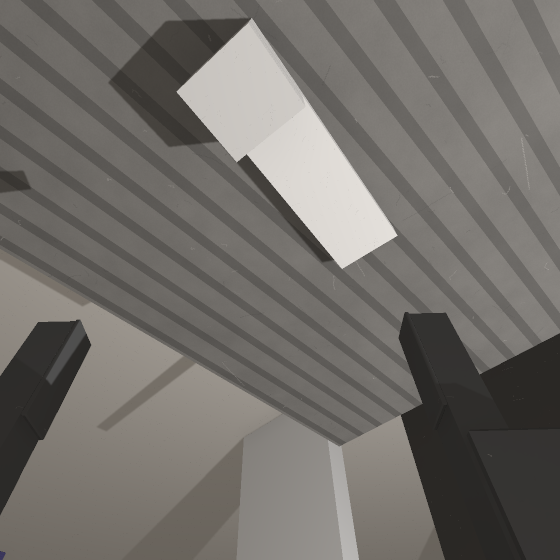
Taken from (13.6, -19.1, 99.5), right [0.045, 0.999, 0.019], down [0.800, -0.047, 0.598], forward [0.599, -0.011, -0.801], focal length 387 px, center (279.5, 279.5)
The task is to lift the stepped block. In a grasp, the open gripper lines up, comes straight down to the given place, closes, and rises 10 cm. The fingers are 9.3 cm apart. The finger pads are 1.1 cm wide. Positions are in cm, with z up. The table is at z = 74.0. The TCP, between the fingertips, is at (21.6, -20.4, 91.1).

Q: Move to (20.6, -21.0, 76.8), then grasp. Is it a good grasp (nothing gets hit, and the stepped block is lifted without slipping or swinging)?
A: No.

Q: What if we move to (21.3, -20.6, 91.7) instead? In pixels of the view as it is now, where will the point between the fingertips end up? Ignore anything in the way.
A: (232, 334)

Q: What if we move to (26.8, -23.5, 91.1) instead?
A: (175, 431)

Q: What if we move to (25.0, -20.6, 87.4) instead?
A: (251, 325)

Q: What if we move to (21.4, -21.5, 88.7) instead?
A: (216, 276)

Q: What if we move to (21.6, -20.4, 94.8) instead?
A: (235, 444)

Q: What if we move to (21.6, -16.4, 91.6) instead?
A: (382, 332)

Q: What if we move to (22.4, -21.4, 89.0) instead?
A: (219, 304)
